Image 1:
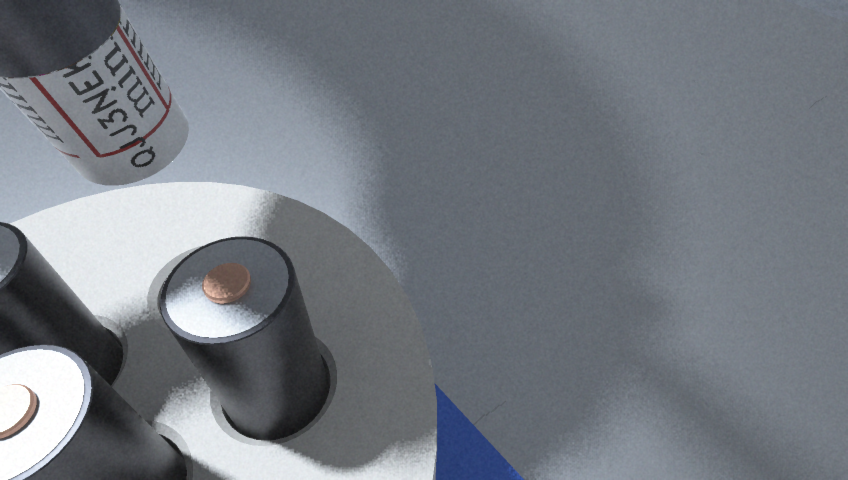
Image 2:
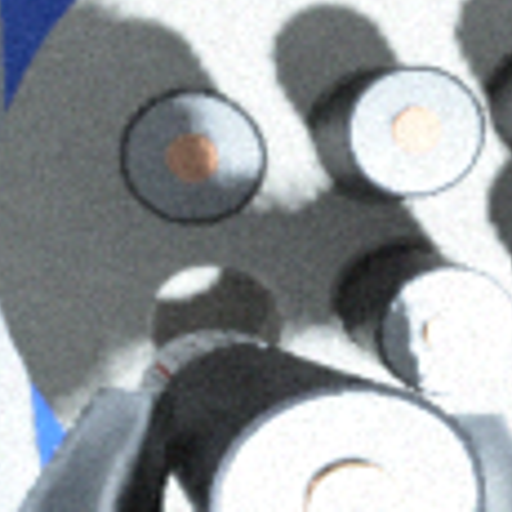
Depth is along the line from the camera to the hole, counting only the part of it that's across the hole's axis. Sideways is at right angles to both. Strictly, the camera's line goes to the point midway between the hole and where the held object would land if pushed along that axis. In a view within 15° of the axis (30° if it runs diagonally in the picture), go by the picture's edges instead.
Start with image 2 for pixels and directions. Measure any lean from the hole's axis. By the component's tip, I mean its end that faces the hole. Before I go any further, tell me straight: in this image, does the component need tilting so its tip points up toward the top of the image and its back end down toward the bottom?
Yes
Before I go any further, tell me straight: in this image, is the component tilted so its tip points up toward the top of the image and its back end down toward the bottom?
No
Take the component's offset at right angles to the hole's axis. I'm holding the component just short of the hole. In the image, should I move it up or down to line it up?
up
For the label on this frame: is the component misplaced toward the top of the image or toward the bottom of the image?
Bottom
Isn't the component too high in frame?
No
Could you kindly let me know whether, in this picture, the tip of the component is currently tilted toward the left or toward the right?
The tip is tilted toward the left.
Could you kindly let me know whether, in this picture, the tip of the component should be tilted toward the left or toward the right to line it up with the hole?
The tip should be tilted toward the right.
